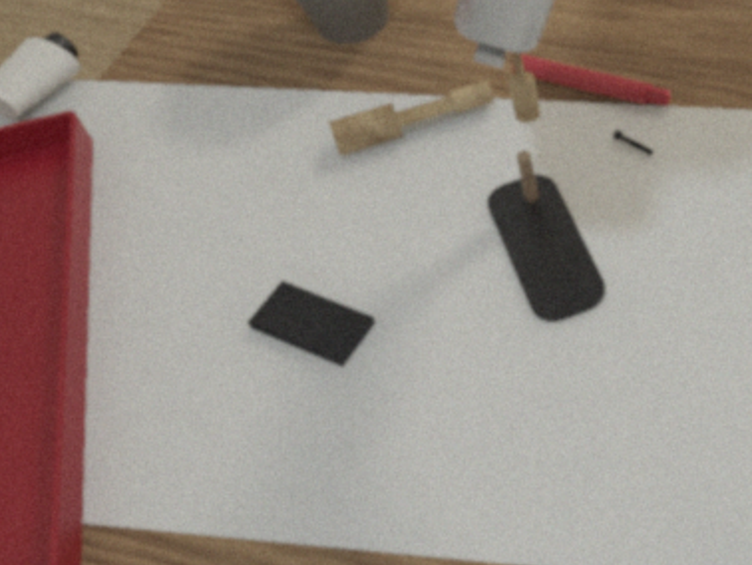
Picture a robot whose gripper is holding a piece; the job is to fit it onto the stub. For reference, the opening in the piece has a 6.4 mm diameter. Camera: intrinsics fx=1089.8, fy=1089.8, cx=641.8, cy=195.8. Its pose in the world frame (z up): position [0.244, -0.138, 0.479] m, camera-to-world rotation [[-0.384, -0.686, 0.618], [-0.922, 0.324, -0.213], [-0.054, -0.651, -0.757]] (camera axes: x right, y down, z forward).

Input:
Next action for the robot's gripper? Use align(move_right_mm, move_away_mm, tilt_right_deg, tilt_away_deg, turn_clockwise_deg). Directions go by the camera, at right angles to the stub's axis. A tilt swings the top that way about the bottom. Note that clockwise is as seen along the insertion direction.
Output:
align(-4.9, -8.2, 0, -11, 0)

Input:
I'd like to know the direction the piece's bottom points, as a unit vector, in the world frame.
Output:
[-0.18, 0.04, -0.98]

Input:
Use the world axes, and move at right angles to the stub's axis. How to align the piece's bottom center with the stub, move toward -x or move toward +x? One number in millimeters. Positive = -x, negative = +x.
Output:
7.1

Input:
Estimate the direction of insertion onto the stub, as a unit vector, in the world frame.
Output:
[0.00, 0.00, -1.00]

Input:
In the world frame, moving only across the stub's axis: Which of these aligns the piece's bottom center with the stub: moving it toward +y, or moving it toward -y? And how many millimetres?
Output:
6.3 mm +y

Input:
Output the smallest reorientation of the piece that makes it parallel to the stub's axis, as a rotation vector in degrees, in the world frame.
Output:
[-2, -11, 0]

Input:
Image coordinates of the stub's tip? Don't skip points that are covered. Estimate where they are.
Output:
(523, 155)

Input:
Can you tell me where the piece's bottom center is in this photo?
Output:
(528, 116)

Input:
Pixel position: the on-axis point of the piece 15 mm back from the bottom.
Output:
(522, 85)

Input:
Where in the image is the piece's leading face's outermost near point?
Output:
(529, 123)

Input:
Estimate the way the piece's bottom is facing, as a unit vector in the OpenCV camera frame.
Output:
[0.09, 0.78, 0.62]

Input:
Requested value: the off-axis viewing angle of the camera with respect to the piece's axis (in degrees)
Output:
57

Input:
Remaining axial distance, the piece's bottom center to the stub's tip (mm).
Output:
14.0 mm

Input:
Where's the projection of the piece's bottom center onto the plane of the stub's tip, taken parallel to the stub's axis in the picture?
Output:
(532, 139)
